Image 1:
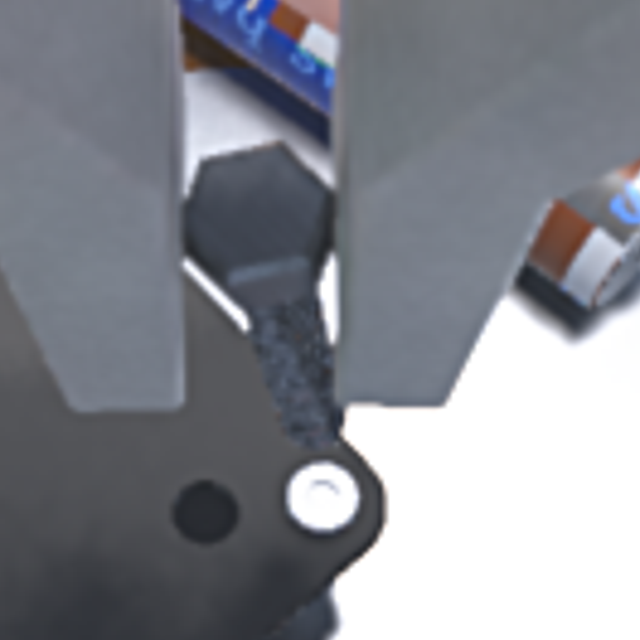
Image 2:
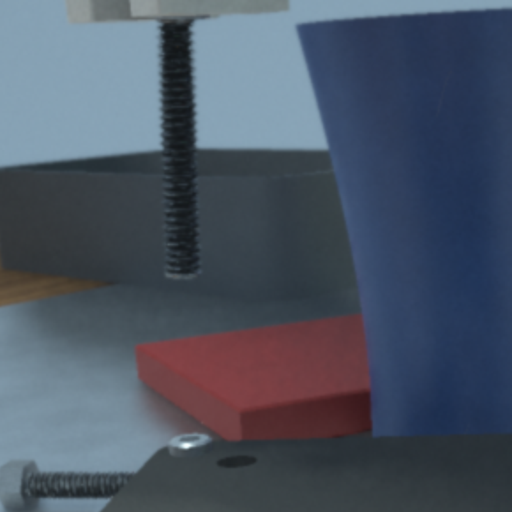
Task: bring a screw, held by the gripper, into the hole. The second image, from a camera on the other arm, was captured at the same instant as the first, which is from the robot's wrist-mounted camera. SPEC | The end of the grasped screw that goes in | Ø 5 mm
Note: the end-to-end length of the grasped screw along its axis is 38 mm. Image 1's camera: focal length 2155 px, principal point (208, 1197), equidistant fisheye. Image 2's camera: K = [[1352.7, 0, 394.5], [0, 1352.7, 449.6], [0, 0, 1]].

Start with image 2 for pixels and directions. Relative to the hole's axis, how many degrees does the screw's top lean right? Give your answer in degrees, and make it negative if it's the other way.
4
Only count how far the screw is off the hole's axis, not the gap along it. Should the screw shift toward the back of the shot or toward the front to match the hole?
Toward the front
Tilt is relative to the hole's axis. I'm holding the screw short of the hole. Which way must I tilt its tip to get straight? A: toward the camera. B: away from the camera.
A
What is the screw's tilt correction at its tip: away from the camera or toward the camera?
The tip needs 5° toward the camera.
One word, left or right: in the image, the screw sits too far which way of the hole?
left
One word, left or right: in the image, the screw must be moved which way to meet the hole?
right
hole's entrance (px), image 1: (205, 512)
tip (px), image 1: (315, 418)
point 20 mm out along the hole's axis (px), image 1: (198, 438)
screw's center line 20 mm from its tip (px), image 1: (286, 319)
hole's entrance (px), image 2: (236, 461)
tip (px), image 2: (183, 274)
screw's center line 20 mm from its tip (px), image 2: (178, 121)
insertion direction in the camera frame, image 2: [0.05, 0.96, 0.28]
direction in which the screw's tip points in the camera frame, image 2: [-0.02, 0.93, 0.35]
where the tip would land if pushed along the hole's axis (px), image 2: (200, 451)
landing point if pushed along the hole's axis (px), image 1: (307, 511)
